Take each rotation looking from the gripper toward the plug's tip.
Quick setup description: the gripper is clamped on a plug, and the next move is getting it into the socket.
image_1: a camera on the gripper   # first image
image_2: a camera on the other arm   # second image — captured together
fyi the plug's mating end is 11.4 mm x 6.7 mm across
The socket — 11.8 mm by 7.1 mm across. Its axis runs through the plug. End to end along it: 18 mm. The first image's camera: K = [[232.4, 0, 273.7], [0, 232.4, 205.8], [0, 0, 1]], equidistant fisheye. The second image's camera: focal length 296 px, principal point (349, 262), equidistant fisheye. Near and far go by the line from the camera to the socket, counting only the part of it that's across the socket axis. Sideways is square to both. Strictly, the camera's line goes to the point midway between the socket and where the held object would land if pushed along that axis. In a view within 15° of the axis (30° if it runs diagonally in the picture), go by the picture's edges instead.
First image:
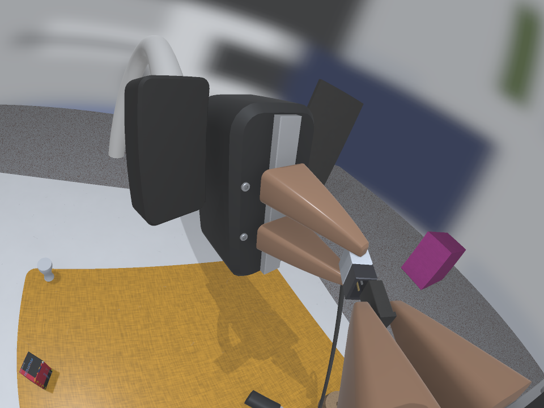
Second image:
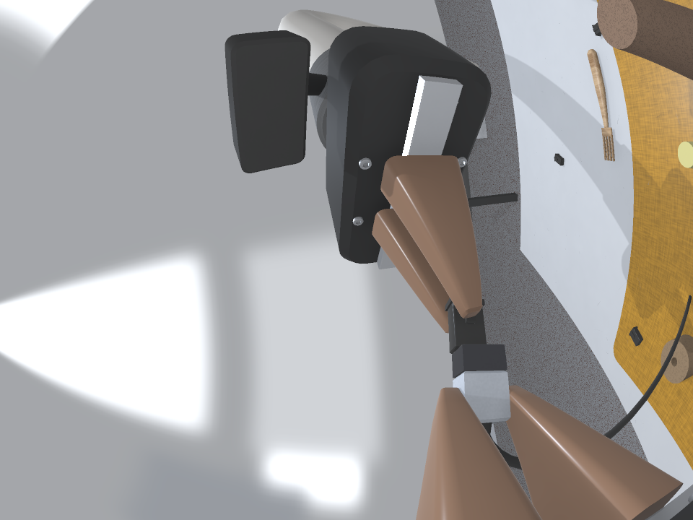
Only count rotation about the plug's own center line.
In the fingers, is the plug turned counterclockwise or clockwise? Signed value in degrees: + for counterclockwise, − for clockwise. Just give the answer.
-3
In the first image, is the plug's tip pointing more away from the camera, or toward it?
away
